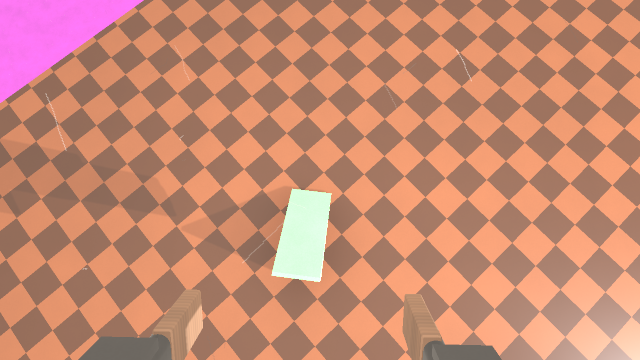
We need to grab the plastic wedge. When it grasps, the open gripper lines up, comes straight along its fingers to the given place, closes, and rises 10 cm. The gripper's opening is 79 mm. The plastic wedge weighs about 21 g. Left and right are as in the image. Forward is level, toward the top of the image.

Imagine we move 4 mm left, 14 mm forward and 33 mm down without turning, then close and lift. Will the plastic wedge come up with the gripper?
No.
